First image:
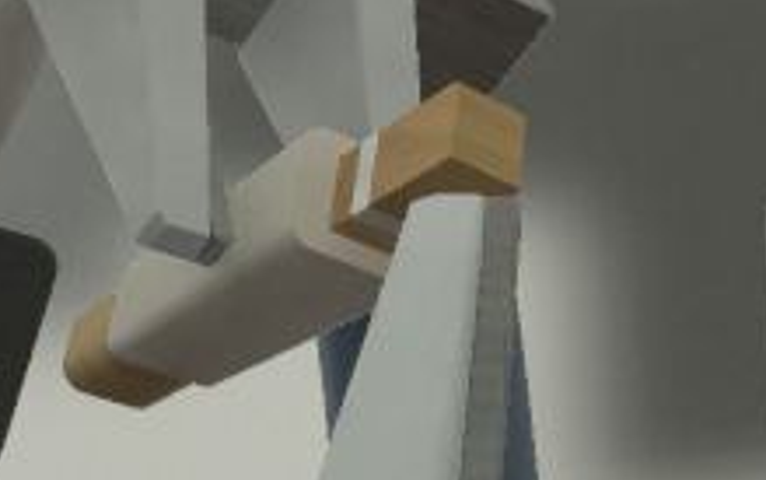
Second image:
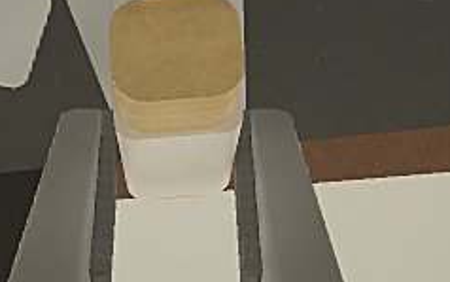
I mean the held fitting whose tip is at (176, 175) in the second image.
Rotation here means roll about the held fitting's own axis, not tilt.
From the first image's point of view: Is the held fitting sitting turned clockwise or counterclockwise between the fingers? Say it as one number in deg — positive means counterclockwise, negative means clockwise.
-5

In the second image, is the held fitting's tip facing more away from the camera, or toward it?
away
